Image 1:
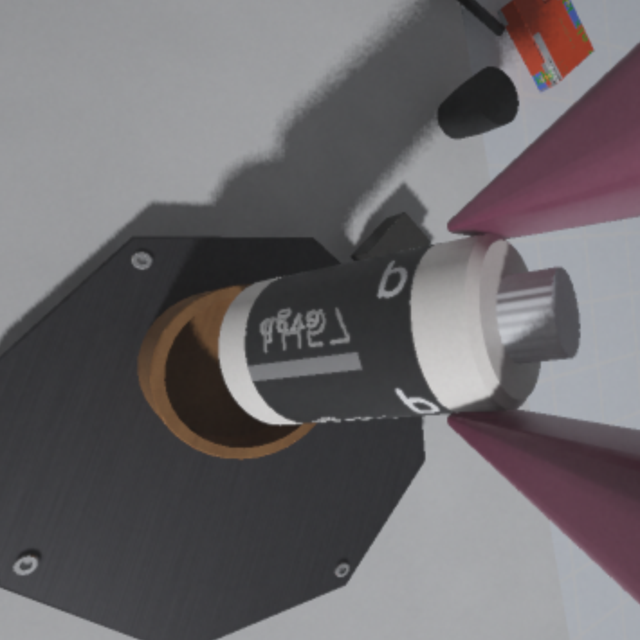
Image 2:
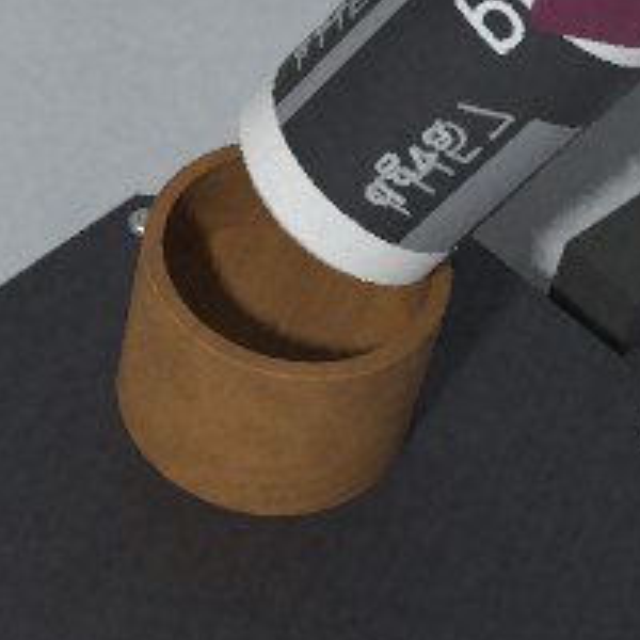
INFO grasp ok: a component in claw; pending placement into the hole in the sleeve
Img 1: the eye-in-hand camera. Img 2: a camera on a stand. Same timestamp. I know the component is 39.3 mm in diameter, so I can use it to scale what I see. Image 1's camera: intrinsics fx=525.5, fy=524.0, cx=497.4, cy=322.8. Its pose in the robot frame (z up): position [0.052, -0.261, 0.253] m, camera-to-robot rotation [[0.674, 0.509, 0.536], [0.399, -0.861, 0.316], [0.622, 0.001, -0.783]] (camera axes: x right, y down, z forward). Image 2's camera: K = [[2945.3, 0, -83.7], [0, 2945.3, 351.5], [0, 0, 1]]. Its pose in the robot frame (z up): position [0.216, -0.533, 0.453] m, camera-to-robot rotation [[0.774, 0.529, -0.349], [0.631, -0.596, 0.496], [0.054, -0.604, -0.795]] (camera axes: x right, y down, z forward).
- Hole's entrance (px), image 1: [254, 371]
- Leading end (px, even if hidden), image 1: [277, 352]
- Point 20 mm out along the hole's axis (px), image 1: [274, 377]
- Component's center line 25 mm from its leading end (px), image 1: [350, 342]
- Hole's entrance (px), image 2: [297, 254]
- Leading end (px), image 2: [332, 190]
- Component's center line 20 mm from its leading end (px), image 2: [413, 112]
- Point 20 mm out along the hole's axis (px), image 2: [318, 172]
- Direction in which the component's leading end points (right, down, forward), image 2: [-0.53, 0.56, 0.64]
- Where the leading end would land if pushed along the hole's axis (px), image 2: [322, 230]
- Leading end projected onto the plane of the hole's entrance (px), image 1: [267, 350]

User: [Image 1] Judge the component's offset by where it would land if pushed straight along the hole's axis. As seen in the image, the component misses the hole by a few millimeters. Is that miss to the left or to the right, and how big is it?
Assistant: To the right, 3.6 mm

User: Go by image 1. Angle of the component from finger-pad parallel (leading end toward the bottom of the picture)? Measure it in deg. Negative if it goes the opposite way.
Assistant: 7

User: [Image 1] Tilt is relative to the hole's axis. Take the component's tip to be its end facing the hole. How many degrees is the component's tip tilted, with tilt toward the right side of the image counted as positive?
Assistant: -28°

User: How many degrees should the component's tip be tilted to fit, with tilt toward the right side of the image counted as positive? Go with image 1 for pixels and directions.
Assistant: 28°

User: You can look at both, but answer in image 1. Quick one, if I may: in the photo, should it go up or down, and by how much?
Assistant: Down, 5.8 mm

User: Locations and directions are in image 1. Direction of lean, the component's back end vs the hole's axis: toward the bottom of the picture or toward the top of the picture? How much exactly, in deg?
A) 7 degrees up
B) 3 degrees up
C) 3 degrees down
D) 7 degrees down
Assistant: A

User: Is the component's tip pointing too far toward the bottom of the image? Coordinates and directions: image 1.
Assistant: Yes
